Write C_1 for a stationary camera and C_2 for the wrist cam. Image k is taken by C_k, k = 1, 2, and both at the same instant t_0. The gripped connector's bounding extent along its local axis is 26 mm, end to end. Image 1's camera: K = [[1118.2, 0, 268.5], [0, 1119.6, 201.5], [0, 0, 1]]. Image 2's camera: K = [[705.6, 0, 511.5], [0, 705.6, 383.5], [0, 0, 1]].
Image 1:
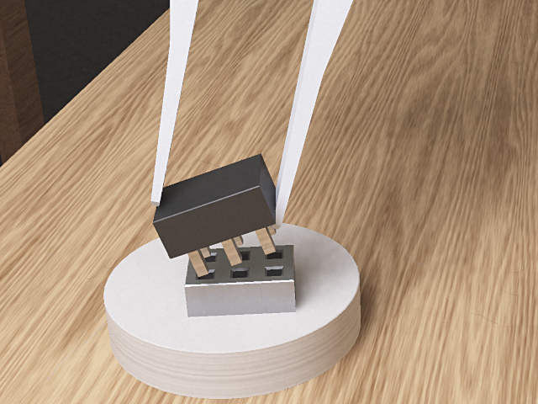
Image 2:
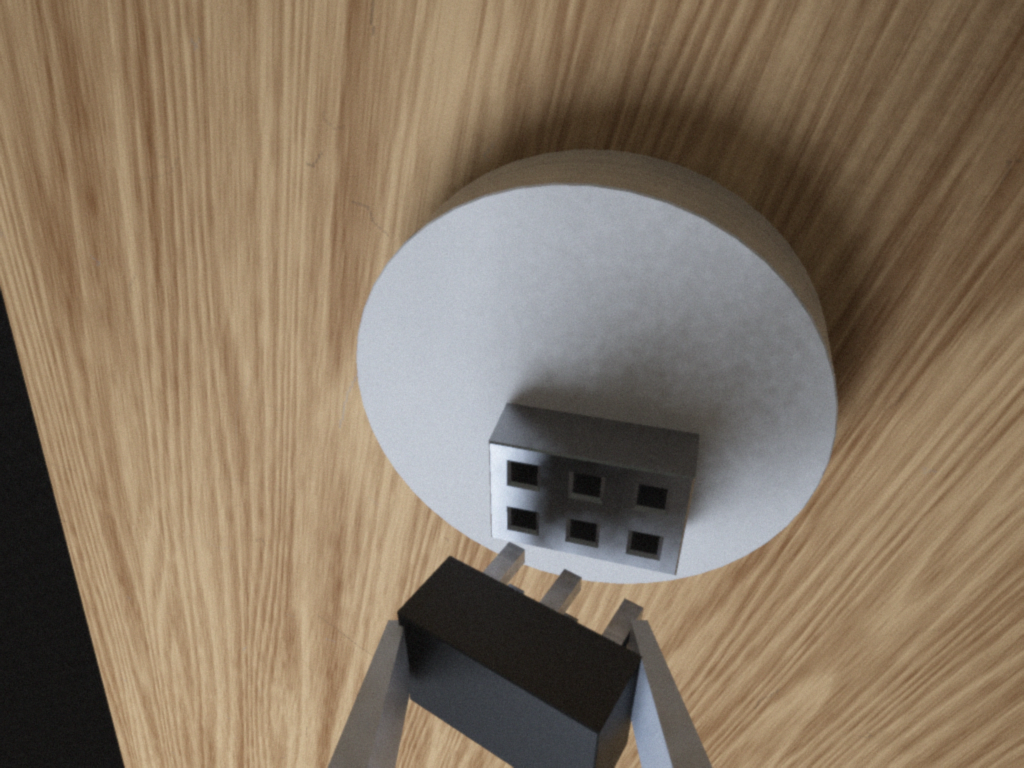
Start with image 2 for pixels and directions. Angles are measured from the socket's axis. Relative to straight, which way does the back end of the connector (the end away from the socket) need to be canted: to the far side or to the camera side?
Camera side

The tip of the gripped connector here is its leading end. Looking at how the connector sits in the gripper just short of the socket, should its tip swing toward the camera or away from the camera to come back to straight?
Its tip should swing 2° away from the camera.

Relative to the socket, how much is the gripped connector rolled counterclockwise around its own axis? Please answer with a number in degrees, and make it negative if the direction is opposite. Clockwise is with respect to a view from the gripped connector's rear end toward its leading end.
0

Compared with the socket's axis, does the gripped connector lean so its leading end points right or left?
right

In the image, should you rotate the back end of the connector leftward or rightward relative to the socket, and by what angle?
Rightward, 17°

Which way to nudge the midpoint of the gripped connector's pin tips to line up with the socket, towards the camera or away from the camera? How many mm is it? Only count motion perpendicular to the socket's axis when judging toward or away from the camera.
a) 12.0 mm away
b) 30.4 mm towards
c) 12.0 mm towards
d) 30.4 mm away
c

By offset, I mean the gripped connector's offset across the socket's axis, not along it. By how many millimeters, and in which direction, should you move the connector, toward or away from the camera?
12.0 mm toward the camera
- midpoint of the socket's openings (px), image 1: (240, 264)
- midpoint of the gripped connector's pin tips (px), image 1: (237, 252)
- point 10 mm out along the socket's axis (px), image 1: (238, 239)
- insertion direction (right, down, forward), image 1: [0.06, 0.89, 0.45]
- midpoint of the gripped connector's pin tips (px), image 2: (571, 600)
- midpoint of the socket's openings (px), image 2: (584, 511)
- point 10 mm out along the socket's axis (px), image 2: (573, 549)
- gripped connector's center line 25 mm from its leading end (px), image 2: (496, 707)
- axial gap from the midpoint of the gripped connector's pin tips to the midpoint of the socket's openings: 11.5 mm
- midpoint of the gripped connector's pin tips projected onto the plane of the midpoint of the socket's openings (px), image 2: (582, 555)
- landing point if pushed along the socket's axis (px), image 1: (240, 281)

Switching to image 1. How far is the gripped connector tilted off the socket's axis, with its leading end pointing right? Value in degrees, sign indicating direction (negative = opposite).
18
